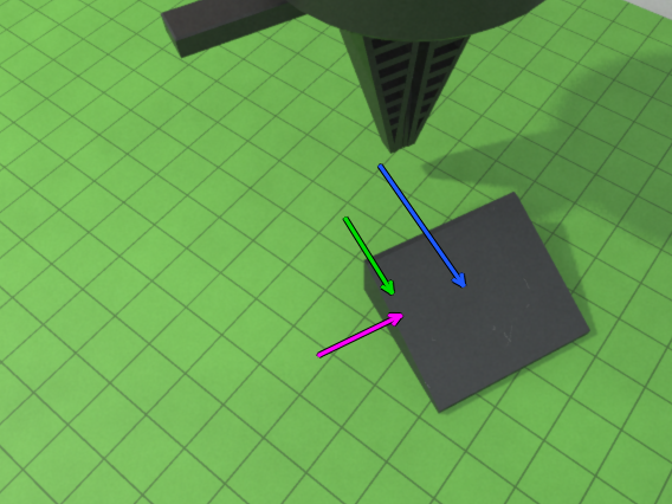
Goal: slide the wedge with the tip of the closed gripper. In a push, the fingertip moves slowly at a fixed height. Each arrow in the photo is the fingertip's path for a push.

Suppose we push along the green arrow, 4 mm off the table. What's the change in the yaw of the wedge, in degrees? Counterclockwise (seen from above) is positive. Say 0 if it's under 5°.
15
